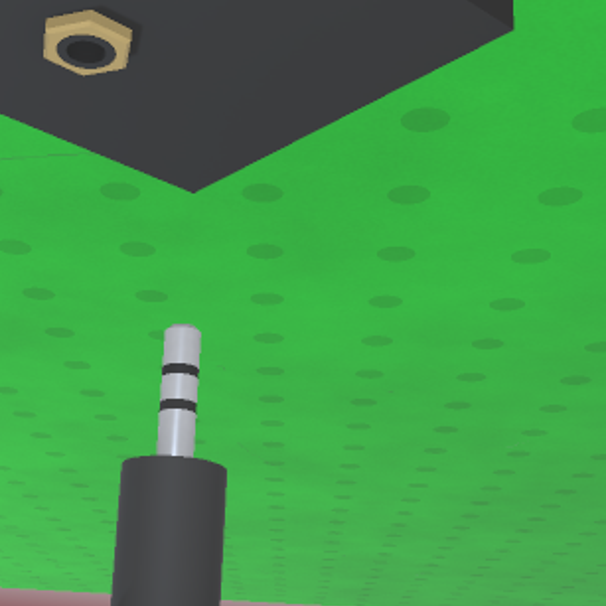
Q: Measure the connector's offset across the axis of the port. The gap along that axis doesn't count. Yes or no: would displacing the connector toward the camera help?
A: No
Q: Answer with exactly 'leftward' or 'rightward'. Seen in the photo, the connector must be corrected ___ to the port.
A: leftward
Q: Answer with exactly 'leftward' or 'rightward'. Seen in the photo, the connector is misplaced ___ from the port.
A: rightward
